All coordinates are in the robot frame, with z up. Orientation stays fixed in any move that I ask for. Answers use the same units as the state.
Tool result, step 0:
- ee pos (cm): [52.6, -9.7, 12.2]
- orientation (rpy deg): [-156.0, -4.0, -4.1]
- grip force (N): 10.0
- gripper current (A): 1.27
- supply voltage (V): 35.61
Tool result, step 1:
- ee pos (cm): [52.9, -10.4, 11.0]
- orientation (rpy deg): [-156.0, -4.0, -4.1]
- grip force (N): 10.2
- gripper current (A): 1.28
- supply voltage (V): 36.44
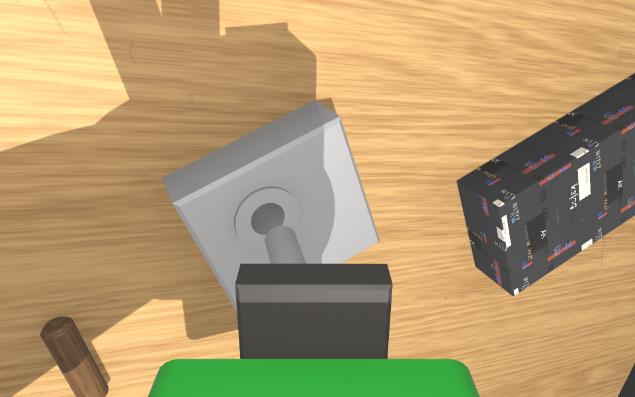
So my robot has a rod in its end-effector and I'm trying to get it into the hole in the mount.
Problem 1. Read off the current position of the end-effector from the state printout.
[52.9, -10.4, 11.0]
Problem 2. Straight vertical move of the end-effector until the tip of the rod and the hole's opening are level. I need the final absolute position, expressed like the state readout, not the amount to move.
[52.9, -10.4, 9.4]
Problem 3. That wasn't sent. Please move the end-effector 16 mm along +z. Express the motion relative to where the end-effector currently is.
[0.0, 0.0, 1.6]
